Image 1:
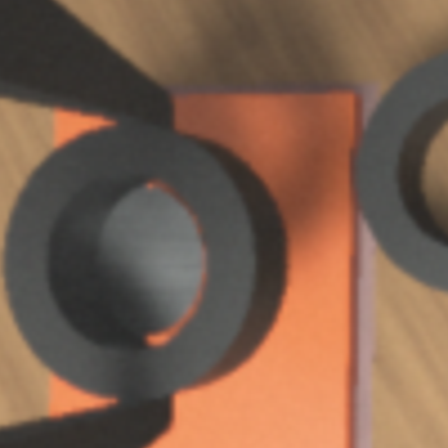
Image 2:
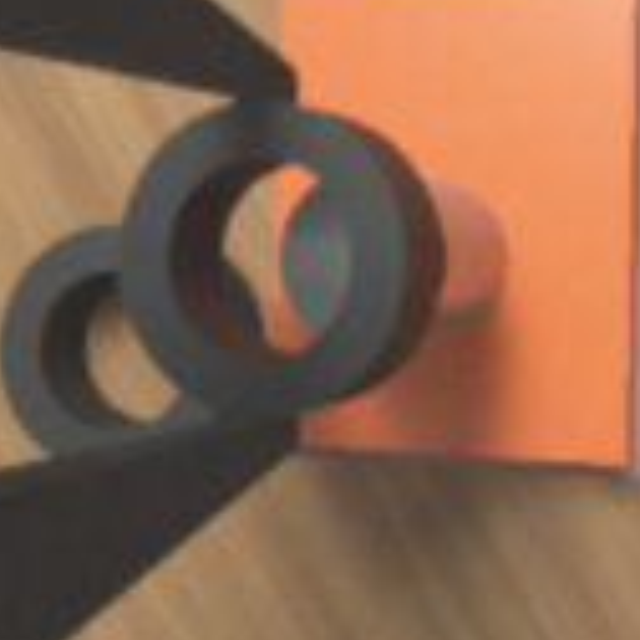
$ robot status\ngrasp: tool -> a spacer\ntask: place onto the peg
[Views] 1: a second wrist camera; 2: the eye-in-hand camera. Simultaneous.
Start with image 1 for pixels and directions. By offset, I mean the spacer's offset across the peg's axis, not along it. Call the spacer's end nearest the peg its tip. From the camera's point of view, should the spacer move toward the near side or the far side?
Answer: Toward the far side.
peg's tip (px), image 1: (131, 261)
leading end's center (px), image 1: (169, 262)
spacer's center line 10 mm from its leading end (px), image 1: (133, 262)
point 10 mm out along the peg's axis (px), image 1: (93, 261)
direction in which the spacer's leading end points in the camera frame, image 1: [0.23, 0.00, 0.97]
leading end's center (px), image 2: (306, 258)
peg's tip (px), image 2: (361, 259)
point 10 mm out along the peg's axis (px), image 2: (325, 259)
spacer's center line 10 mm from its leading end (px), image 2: (267, 258)
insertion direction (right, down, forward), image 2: [0.23, 0.00, 0.97]
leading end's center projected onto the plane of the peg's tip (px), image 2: (311, 258)
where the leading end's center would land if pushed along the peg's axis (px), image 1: (173, 262)
